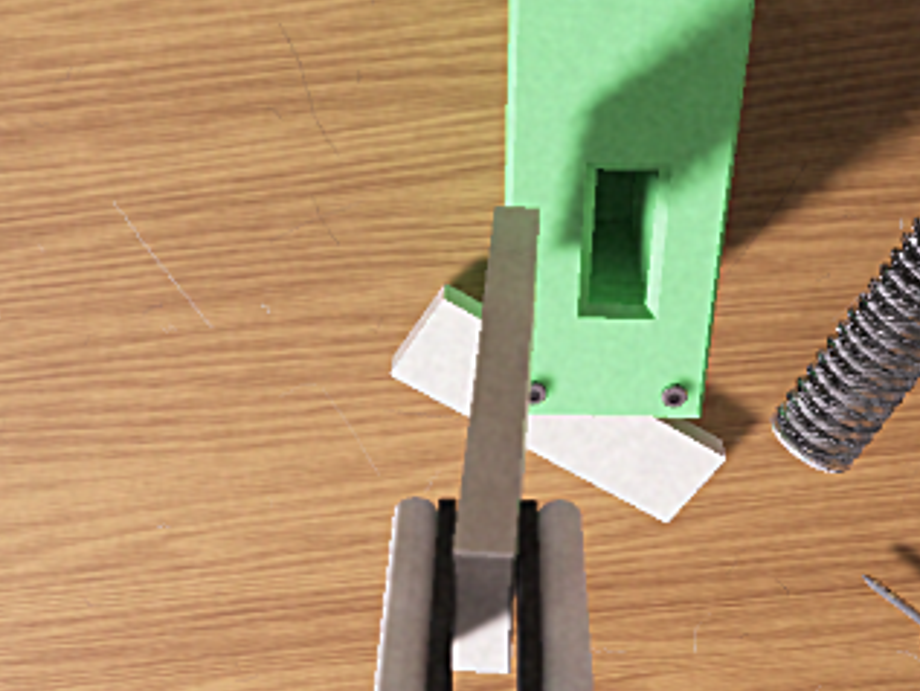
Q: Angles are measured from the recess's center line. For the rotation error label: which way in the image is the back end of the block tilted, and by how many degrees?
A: Left, 4°
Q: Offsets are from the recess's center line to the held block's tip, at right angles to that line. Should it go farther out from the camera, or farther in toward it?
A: Farther out from the camera, 2.7 mm.
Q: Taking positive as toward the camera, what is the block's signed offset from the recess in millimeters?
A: +2.7 mm
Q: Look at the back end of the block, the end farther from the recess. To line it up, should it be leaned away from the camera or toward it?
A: Toward it
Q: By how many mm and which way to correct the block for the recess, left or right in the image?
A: 17.3 mm right
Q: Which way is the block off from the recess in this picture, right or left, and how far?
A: Left, 17.3 mm
